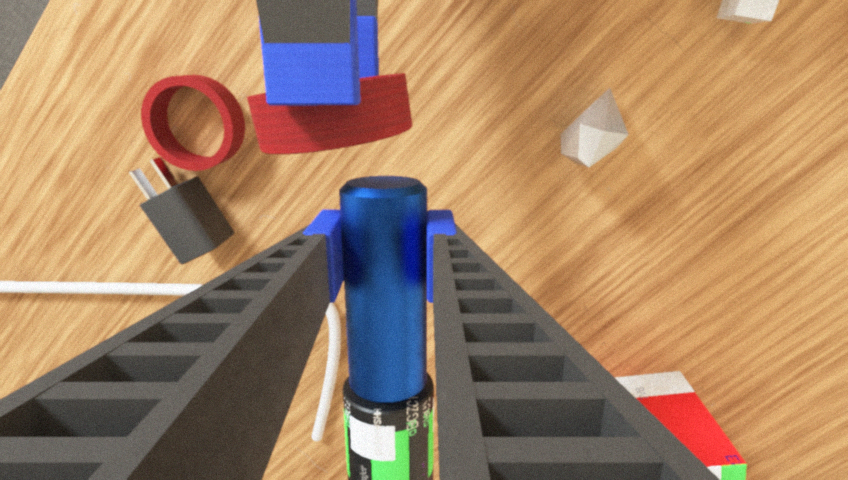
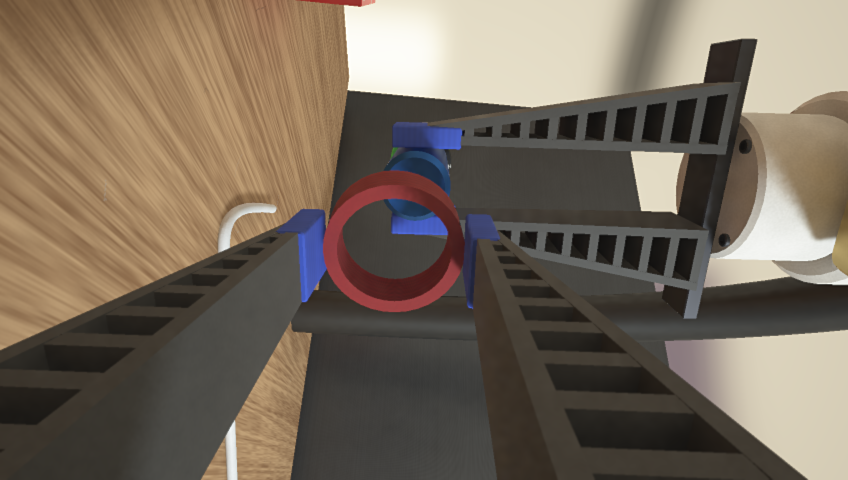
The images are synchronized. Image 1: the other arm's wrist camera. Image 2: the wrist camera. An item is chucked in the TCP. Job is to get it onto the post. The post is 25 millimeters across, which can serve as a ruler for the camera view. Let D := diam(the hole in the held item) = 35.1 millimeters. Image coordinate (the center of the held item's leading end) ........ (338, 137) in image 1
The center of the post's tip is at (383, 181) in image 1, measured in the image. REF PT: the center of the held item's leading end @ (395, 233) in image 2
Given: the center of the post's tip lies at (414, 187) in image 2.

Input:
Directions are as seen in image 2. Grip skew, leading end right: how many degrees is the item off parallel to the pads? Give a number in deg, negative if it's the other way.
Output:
-4
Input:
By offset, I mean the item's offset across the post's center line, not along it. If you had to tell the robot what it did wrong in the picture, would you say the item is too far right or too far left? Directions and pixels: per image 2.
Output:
I'd say it's too far left.
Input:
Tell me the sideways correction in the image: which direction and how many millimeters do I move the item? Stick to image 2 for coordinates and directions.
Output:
Right, 6.1 mm
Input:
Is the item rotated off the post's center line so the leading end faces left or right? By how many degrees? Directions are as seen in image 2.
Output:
4° left
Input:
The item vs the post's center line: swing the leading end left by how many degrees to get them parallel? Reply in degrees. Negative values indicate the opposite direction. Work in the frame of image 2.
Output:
-4
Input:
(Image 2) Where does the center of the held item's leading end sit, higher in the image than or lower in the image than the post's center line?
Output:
lower
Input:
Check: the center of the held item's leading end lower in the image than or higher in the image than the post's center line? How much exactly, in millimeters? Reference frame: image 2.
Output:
13.0 mm lower
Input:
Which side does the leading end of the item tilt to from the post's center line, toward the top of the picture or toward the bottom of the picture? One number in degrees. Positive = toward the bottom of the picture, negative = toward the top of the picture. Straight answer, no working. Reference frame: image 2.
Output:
-8
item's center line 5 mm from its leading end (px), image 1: (334, 119)
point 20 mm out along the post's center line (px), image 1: (381, 108)
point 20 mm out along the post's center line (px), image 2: (412, 200)
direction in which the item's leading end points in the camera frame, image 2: [-0.04, -0.42, 0.90]
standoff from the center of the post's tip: 11.9 mm
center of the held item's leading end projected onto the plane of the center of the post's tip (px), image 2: (398, 223)
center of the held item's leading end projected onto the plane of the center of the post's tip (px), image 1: (340, 178)
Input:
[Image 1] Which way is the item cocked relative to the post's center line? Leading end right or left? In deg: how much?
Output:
8° right
